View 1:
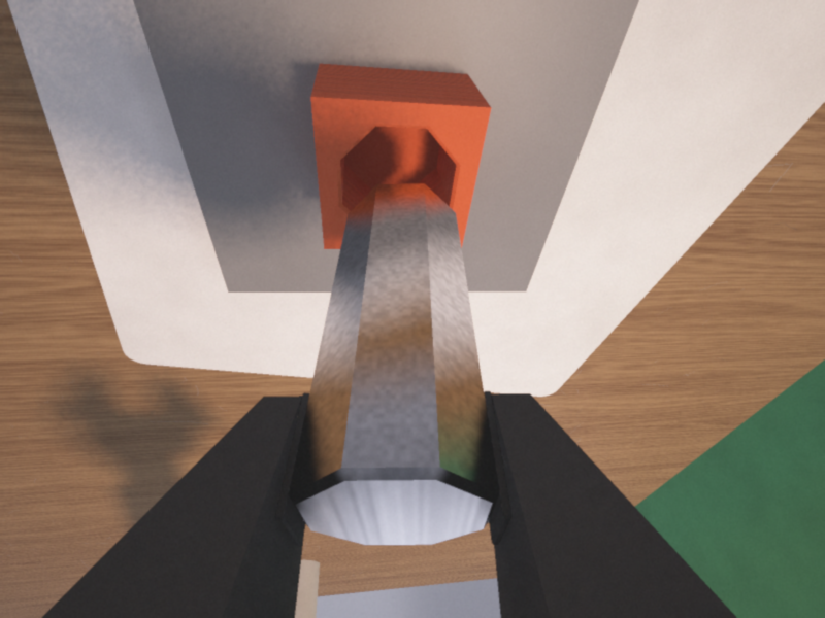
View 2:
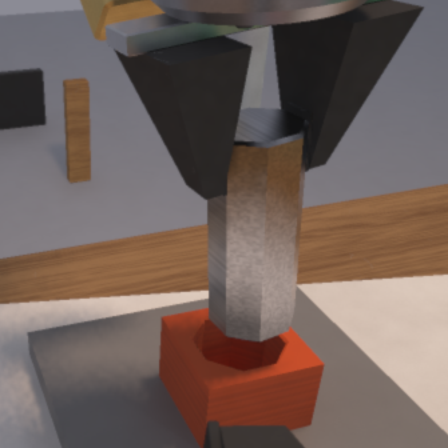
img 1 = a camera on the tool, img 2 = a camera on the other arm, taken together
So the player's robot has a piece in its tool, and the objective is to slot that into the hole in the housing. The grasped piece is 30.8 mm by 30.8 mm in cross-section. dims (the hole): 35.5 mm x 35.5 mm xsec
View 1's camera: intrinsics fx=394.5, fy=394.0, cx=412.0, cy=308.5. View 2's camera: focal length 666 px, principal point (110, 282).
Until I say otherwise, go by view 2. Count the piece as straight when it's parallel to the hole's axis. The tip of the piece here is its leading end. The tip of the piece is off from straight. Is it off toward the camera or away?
away
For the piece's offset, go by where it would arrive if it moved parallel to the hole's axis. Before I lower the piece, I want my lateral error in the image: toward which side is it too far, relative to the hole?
The right.
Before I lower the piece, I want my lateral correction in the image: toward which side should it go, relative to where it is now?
The left.
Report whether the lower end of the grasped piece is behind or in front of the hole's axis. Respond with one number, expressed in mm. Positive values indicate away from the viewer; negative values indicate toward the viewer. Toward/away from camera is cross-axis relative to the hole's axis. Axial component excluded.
-5
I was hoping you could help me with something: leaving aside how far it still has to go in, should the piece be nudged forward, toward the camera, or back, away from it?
back
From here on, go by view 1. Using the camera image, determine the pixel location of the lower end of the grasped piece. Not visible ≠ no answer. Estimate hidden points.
(402, 230)
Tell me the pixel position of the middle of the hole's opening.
(398, 186)
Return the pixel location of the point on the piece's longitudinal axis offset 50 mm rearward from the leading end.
(399, 364)
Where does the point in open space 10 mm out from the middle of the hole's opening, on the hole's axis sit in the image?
(400, 202)
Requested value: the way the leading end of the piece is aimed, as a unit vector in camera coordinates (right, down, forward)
[0.00, -0.70, 0.71]
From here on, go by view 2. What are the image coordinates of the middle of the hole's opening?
(239, 339)
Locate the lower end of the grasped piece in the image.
(251, 317)
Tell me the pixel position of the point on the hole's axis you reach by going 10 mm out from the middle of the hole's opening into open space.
(241, 319)
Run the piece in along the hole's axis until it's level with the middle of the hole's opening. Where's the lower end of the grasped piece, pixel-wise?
(247, 347)
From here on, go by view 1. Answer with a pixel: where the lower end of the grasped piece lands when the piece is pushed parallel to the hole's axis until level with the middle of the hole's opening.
(398, 203)
